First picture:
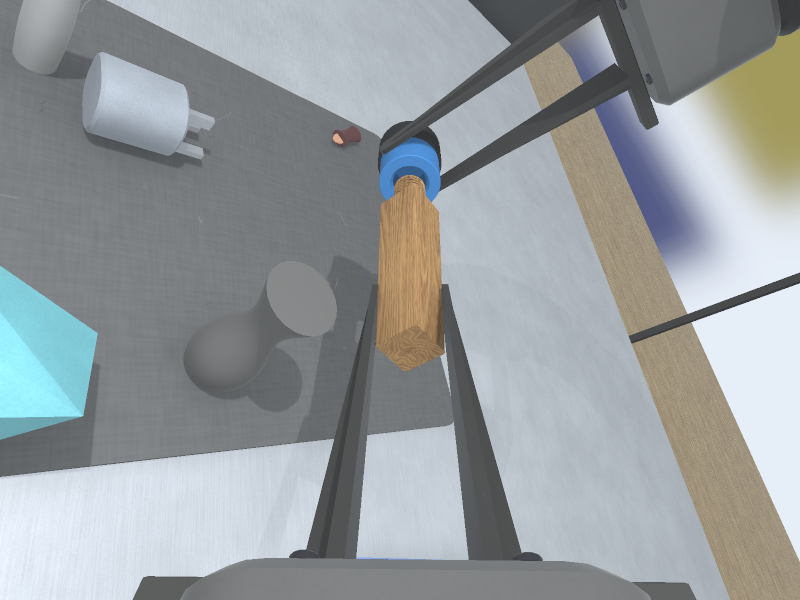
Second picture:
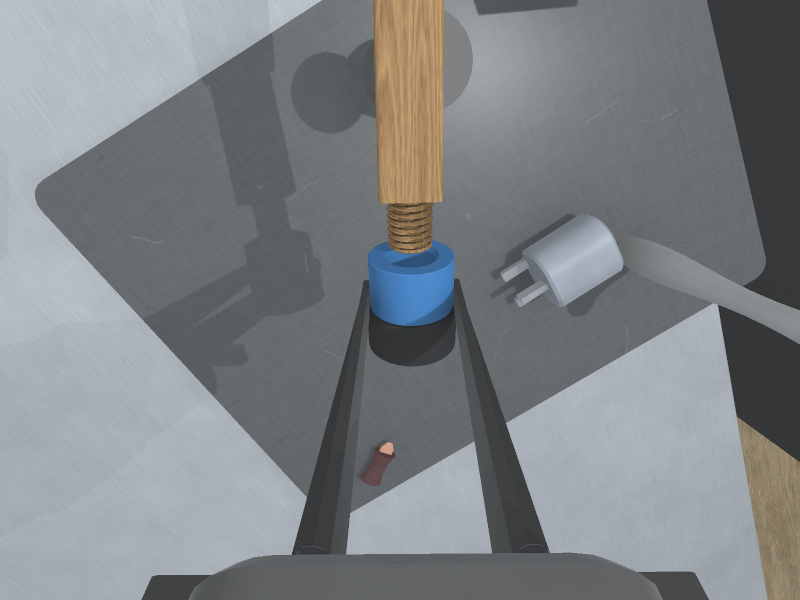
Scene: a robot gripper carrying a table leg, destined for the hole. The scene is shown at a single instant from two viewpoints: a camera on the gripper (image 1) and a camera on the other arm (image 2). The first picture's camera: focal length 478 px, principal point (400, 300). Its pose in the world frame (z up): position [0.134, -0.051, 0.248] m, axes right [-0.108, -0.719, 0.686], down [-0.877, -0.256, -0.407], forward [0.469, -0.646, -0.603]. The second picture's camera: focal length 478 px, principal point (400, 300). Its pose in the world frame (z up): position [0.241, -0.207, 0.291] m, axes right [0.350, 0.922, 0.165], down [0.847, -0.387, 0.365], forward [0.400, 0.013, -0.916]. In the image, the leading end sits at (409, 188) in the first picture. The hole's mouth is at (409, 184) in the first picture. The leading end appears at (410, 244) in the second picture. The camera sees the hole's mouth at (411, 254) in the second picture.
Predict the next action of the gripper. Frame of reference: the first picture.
It's lined up and straight, so guide it straight in.
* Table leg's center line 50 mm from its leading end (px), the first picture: (409, 249)
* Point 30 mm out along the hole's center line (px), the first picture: (409, 217)
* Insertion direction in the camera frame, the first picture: [0.01, -0.68, 0.73]
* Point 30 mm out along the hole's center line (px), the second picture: (410, 170)
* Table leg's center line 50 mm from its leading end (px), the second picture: (408, 91)
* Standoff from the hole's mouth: 4 mm
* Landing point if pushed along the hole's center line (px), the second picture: (410, 254)
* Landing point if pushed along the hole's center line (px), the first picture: (409, 184)
